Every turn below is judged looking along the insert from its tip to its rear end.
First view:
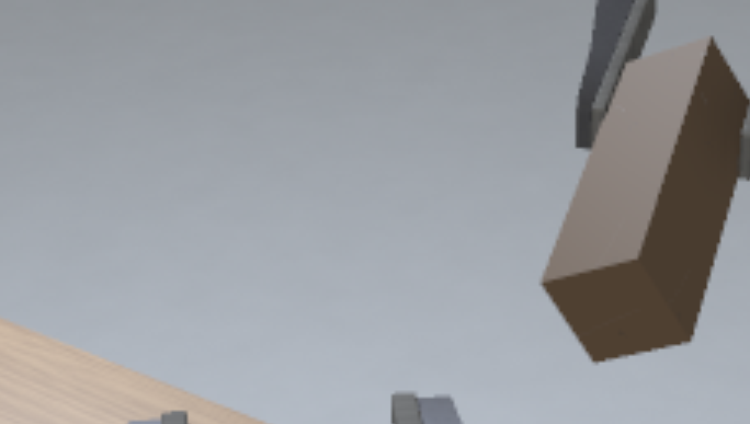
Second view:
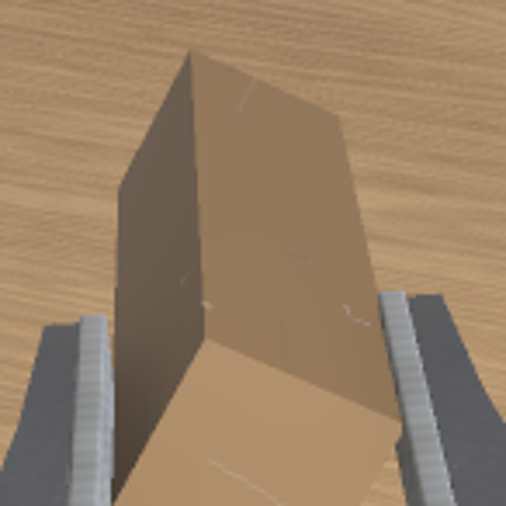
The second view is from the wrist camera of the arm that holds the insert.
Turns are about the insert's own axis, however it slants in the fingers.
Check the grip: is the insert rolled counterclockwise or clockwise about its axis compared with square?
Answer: counterclockwise

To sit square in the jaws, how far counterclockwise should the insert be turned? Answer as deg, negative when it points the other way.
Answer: -30.9
